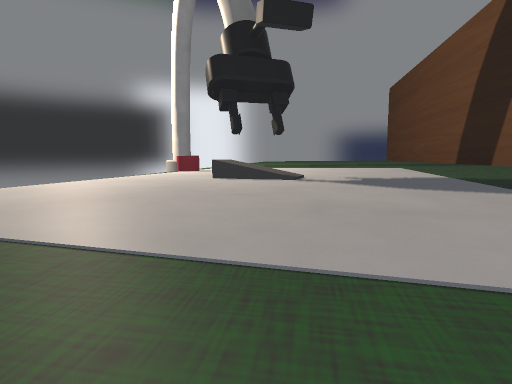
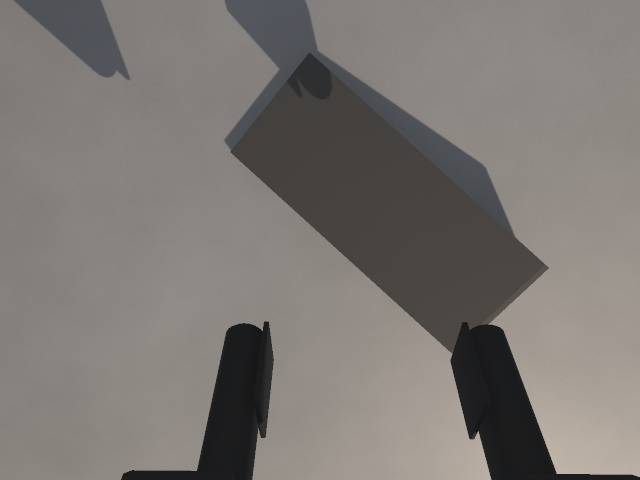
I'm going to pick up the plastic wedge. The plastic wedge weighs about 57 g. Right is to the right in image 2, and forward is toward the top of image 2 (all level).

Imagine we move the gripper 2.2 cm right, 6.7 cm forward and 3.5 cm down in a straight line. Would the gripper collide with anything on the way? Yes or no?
No
